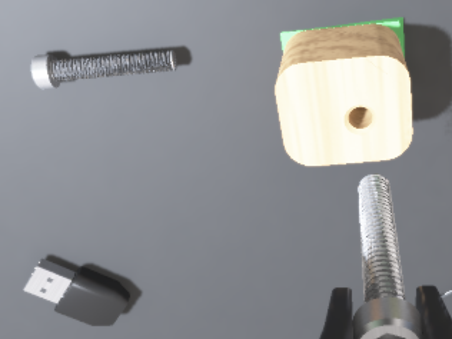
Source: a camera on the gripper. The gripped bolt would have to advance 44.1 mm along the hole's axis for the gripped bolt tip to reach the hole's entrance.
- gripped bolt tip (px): (374, 186)
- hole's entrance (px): (360, 120)
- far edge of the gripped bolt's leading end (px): (375, 199)
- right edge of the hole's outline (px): (373, 118)
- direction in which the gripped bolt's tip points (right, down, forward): [0.00, -0.50, 0.86]
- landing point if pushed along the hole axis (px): (364, 91)

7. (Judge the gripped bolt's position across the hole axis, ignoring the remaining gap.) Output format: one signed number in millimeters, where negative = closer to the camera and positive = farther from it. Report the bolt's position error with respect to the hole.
-8

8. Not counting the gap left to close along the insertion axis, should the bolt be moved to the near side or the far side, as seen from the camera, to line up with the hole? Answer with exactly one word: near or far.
far

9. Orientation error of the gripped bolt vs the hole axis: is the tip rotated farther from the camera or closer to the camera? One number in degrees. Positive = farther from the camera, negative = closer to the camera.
-1
